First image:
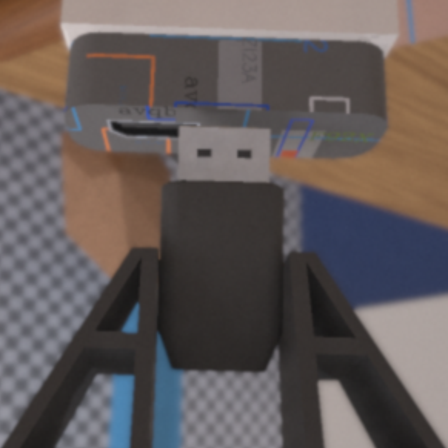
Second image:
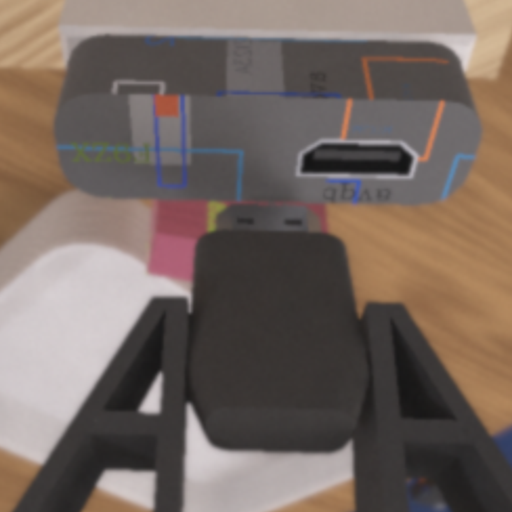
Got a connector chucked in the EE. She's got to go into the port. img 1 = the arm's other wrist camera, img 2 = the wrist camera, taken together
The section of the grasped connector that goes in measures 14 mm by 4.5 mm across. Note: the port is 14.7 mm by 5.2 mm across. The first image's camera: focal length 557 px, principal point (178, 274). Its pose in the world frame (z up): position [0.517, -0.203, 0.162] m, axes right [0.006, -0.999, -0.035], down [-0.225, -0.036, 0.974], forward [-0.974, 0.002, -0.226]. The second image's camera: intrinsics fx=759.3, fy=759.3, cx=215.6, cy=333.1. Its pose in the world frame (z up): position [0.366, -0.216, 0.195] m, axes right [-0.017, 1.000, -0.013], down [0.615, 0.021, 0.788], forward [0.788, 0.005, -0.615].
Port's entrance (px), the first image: (154, 129)
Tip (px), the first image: (223, 131)
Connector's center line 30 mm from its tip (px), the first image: (219, 320)
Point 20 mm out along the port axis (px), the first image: (148, 241)
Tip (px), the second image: (267, 217)
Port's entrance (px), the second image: (357, 159)
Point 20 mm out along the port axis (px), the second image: (375, 272)
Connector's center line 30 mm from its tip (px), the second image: (275, 377)
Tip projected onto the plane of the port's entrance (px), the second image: (266, 199)
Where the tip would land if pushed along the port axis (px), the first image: (223, 110)
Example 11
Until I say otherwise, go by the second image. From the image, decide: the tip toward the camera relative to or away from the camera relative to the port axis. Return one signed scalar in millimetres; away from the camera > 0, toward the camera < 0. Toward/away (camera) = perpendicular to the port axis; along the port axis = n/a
+5.1
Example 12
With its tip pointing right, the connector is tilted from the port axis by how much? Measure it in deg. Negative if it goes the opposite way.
-1.2
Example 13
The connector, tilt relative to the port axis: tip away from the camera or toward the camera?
Away
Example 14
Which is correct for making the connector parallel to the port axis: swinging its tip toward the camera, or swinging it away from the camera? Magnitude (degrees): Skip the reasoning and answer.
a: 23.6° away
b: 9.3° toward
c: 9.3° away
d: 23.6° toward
b
